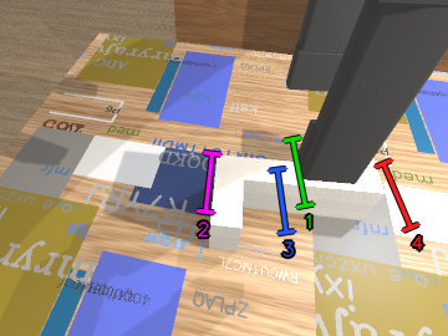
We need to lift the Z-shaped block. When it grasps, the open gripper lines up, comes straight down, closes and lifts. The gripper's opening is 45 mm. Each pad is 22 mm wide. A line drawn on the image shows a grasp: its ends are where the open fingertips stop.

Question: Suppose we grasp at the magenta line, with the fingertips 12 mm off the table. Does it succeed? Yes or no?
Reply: No
